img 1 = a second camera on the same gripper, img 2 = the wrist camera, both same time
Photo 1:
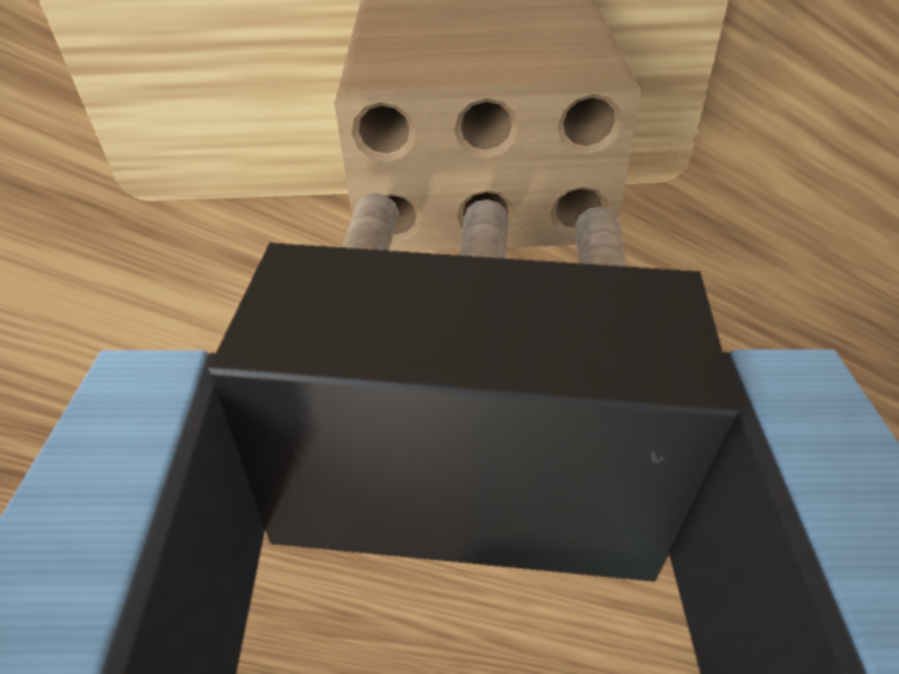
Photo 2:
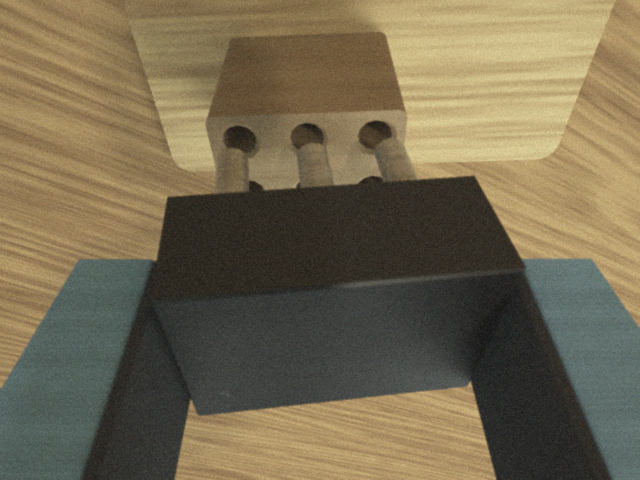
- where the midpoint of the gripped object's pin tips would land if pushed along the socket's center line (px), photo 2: (312, 146)

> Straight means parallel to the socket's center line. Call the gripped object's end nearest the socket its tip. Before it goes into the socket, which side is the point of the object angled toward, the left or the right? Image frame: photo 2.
It's angled toward the left.

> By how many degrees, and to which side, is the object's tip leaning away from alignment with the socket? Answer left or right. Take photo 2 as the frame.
6.2 degrees, left
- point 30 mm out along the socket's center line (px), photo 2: (307, 297)
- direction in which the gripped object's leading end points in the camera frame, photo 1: [0.10, -0.68, 0.72]

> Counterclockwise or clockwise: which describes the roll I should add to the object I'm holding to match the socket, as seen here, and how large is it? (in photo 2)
Counterclockwise, 2.5°.
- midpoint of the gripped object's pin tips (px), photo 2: (312, 186)
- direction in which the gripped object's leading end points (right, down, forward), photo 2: [-0.12, -0.71, 0.69]
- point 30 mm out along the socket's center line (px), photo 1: (503, 349)

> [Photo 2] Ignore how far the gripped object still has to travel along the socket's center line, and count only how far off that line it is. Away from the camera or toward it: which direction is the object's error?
Toward the camera.

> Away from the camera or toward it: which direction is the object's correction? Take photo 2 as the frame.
Away from the camera.

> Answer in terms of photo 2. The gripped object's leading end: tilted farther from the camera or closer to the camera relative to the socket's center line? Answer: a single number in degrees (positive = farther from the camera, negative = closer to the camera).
0.2
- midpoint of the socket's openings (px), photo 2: (308, 167)
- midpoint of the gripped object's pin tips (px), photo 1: (483, 261)
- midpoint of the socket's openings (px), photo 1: (486, 174)
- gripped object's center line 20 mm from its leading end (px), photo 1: (471, 393)

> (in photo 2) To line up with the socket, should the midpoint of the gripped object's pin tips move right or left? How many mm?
0.6 mm left
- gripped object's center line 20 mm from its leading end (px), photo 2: (328, 282)
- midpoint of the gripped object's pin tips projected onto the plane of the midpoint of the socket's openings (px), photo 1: (479, 206)
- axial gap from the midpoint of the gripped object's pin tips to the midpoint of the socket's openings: 11.3 mm
